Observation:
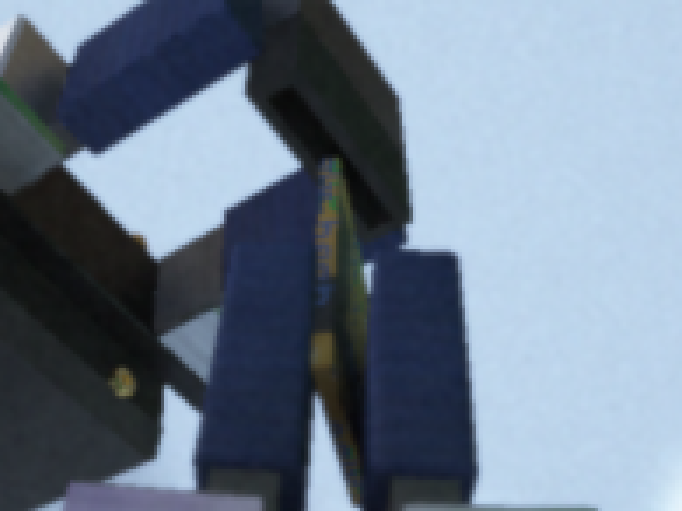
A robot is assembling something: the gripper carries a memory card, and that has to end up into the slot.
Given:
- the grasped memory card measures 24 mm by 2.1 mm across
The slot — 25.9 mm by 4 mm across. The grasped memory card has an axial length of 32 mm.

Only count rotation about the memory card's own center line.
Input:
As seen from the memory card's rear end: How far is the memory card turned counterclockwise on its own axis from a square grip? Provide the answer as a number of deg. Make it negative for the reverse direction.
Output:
12
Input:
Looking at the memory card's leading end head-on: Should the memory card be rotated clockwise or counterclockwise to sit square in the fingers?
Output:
counterclockwise
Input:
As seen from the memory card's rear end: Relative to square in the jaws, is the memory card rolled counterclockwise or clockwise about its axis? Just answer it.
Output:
counterclockwise
